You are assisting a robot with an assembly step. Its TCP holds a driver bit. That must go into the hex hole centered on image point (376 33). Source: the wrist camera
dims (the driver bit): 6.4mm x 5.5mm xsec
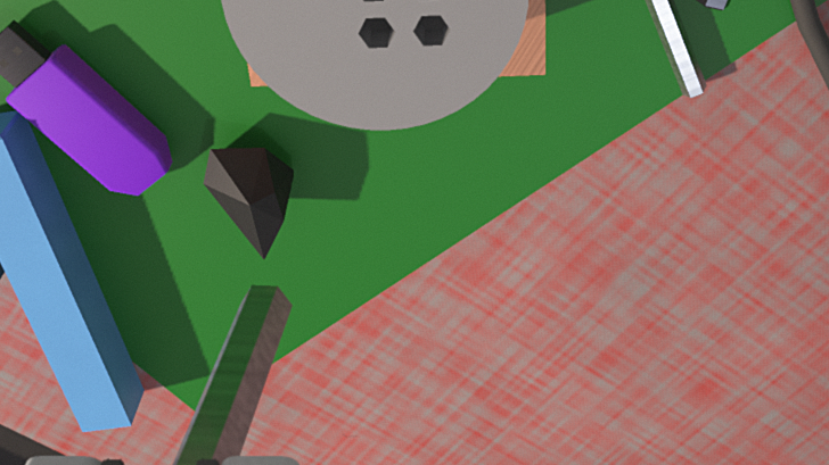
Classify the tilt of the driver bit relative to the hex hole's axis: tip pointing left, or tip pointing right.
Right

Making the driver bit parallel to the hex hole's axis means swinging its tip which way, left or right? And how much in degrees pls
4° left

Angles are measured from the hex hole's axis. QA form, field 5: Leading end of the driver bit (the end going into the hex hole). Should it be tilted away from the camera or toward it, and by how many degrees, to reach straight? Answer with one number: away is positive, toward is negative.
-2°

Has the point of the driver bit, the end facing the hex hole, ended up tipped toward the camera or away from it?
Away from it

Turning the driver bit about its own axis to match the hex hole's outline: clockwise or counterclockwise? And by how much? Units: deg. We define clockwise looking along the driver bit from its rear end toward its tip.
3° counterclockwise

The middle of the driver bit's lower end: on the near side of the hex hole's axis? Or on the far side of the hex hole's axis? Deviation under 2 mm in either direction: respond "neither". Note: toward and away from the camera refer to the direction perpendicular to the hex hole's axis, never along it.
Far side

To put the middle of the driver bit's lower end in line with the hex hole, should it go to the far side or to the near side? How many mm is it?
3 mm to the near side

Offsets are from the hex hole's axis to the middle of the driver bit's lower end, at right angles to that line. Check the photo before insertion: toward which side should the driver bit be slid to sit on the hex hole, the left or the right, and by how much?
The right, 7 mm

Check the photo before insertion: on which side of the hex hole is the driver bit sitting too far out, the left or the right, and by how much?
The left, 7 mm

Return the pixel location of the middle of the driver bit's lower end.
[267, 302]

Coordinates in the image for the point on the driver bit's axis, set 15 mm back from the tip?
[236, 381]

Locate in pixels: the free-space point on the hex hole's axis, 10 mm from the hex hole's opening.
[372, 55]

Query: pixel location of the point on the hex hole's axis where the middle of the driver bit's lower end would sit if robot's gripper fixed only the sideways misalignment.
[331, 293]

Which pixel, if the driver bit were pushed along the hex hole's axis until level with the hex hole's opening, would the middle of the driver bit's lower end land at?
[334, 40]

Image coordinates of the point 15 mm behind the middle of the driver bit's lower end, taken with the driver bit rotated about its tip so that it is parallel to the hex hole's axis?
[245, 386]
